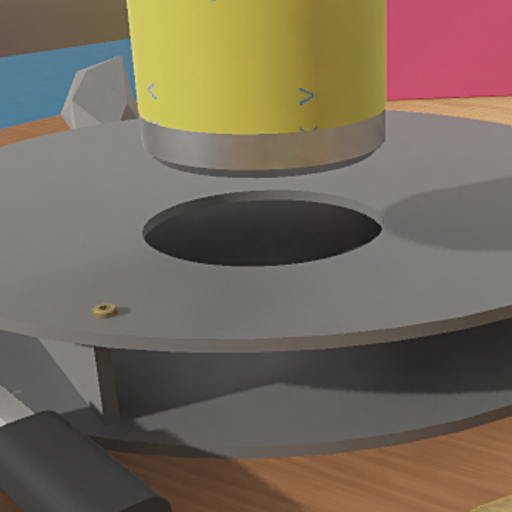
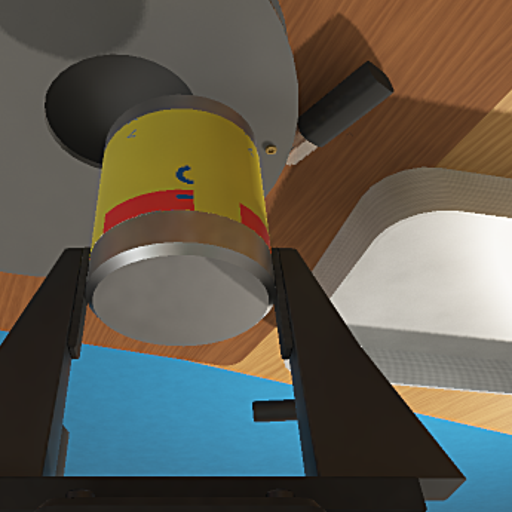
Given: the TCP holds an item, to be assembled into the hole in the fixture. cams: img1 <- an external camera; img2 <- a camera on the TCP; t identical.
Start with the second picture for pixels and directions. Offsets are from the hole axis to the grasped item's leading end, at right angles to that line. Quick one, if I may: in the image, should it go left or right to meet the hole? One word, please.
left

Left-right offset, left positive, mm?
-20 mm

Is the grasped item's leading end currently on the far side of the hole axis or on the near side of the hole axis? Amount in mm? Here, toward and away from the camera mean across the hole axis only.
Near side, 9 mm

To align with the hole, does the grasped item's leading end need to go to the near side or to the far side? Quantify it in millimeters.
Far side, 9 mm
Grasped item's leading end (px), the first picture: (265, 148)
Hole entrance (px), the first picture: (264, 223)
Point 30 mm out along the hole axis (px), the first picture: (257, 90)
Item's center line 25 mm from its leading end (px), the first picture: (259, 15)
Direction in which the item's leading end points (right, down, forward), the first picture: [0.01, 0.91, 0.42]
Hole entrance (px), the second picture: (122, 119)
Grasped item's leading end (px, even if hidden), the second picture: (181, 149)
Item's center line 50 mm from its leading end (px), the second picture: (180, 287)
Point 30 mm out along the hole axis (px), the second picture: (115, 182)
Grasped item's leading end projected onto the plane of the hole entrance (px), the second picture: (181, 103)
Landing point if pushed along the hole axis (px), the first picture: (271, 257)

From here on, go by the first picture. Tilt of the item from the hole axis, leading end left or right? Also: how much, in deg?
0 degrees
